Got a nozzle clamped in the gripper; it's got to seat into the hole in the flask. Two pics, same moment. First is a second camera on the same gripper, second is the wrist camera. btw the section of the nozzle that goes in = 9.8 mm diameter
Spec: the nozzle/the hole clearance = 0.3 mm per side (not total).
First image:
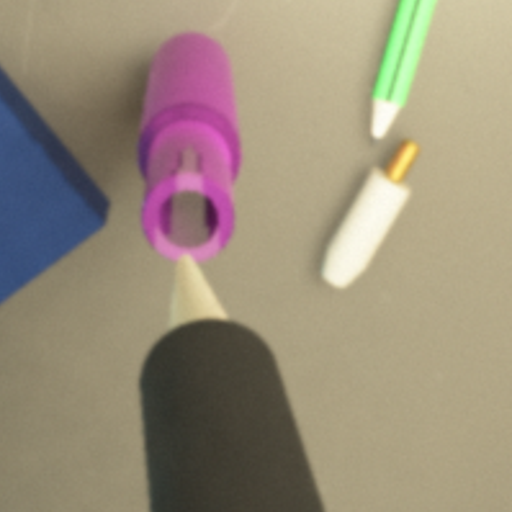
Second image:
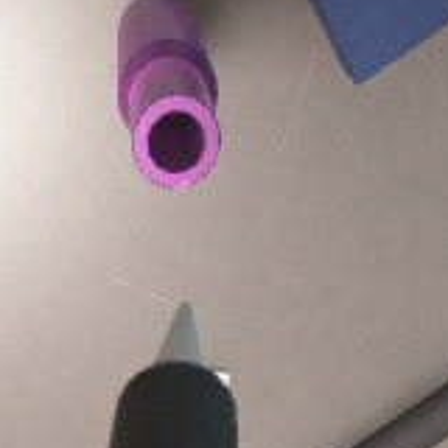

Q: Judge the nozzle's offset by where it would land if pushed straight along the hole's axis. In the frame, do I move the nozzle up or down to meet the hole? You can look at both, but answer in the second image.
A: up
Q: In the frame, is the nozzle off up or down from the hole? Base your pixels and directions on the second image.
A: down
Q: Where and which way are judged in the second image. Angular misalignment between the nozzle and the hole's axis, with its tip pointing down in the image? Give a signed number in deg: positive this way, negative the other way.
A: 0
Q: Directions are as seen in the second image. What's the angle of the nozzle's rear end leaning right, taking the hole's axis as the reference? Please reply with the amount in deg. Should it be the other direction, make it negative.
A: -4
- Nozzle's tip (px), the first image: (185, 261)
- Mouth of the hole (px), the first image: (188, 219)
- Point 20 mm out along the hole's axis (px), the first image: (187, 259)
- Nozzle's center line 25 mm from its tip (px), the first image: (200, 337)
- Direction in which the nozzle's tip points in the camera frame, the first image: [-0.11, -0.48, 0.87]
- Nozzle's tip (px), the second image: (184, 308)
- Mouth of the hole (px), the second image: (176, 142)
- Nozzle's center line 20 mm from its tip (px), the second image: (180, 362)
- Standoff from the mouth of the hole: 52 mm
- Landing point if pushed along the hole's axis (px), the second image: (170, 207)
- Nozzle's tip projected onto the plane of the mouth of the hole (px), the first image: (187, 154)
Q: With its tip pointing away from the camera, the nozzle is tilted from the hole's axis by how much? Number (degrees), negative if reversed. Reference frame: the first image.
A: 0
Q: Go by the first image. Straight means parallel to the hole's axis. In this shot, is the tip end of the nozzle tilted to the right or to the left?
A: It's tilted to the left.
